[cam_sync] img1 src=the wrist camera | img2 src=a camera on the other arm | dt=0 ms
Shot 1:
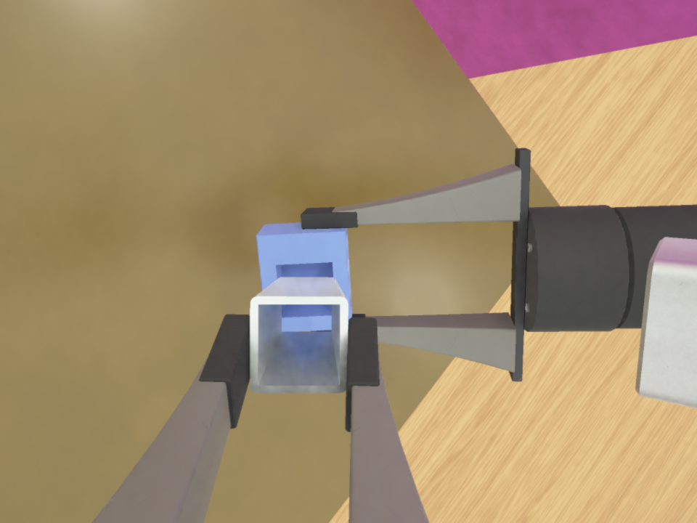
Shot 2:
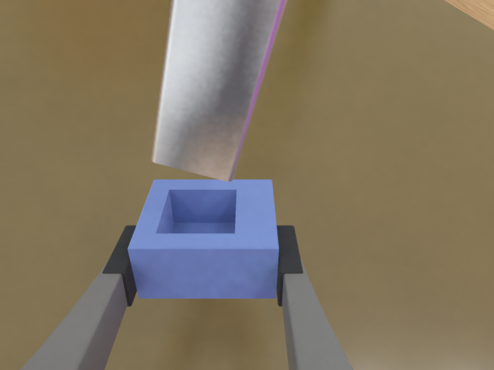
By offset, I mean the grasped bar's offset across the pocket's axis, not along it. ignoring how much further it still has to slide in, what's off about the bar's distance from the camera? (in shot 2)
it's too close
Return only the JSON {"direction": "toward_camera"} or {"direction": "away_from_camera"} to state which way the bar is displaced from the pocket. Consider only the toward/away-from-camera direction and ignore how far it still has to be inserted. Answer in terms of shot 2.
{"direction": "toward_camera"}
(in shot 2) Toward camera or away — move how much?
3.7 mm away from the camera.
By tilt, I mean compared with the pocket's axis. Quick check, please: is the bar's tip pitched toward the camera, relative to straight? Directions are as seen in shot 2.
No
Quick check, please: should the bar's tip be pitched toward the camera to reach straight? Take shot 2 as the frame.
Yes
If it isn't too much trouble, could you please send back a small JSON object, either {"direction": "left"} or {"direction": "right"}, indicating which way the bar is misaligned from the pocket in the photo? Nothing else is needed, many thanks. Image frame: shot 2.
{"direction": "right"}
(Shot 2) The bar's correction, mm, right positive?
-1.8 mm
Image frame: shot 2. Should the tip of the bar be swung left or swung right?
It should be swung right.
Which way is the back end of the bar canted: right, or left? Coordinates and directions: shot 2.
It's canted right.
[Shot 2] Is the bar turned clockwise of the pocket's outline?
Yes.
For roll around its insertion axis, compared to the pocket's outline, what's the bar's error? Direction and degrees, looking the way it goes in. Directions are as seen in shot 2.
Clockwise 4°
